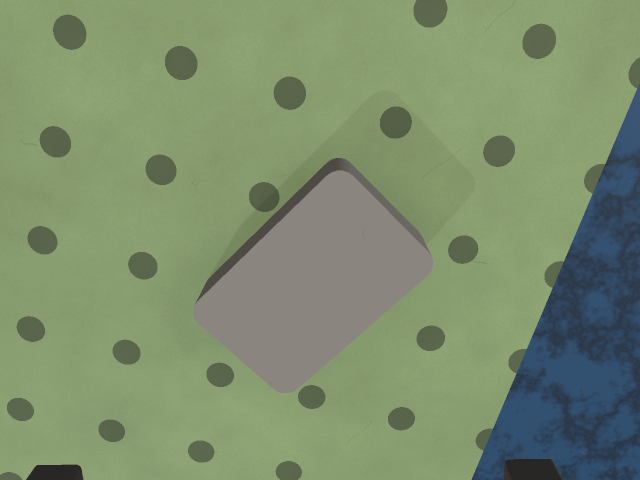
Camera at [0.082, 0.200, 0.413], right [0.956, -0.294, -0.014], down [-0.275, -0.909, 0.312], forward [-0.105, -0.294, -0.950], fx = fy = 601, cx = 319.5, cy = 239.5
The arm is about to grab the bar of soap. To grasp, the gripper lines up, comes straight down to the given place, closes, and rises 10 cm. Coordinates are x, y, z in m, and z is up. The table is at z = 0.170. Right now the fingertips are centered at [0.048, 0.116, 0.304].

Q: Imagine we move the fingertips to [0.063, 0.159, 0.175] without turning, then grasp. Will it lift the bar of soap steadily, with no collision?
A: No

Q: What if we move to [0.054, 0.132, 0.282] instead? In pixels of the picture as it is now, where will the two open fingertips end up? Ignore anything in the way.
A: [113, 358] and [489, 352]

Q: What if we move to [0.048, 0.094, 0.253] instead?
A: [175, 419] and [471, 415]

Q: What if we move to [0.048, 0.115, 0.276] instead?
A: [126, 406] and [474, 401]
